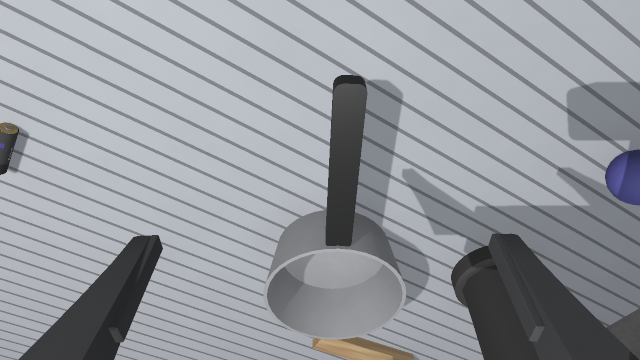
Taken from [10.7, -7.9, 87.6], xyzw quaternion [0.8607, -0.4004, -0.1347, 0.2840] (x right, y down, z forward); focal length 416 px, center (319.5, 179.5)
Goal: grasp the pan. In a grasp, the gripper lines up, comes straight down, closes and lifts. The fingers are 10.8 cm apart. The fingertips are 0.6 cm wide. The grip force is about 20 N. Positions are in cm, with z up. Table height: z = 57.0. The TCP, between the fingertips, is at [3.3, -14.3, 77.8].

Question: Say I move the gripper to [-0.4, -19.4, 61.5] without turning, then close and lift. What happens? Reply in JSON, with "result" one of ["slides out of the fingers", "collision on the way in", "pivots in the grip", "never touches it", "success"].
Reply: {"result": "pivots in the grip"}
